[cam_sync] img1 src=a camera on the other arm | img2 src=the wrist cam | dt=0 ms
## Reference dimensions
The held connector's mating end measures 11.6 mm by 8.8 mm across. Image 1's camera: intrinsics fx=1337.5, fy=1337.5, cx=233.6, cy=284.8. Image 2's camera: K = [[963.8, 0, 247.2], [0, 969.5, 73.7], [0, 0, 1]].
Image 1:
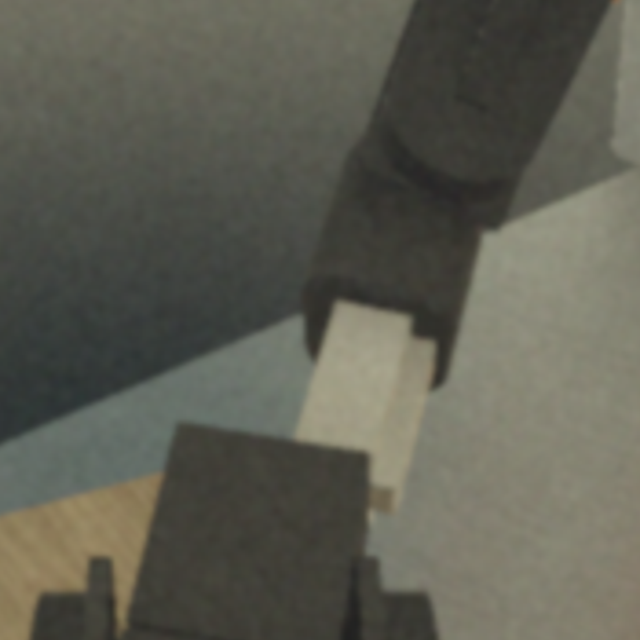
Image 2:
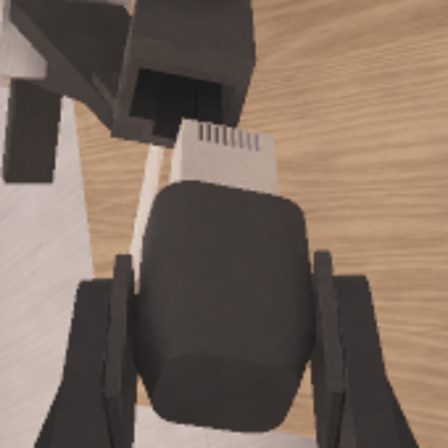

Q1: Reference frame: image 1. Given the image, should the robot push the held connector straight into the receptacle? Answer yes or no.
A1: No. Tilt the held connector's back end 5 deg to the left, pivoting on its tip. Shift the held connector 5 mm to the left and 6 mm toward the viewer. Then slide it straight in.
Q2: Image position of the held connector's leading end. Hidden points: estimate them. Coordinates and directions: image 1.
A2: [331, 489]
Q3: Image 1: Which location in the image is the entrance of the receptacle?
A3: [277, 477]
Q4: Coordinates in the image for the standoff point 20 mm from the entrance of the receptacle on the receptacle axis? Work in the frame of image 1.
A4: [321, 271]
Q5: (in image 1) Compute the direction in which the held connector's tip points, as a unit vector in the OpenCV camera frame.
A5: [-0.29, 0.81, -0.52]
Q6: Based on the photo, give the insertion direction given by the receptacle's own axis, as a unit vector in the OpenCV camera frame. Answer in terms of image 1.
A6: [-0.21, 0.83, -0.52]
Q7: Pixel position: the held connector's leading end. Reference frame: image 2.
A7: [222, 146]
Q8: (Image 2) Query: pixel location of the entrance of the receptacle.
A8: [181, 101]
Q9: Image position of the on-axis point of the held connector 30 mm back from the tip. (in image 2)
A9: [224, 334]
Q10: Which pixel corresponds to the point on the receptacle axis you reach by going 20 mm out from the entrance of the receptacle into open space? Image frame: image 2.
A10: [176, 197]
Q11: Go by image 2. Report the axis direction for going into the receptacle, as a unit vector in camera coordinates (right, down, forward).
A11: [-0.03, -0.49, 0.87]
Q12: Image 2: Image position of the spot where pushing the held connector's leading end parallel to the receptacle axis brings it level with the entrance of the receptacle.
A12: [222, 136]
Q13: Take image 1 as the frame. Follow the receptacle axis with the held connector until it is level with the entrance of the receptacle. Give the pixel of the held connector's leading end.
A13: [327, 515]
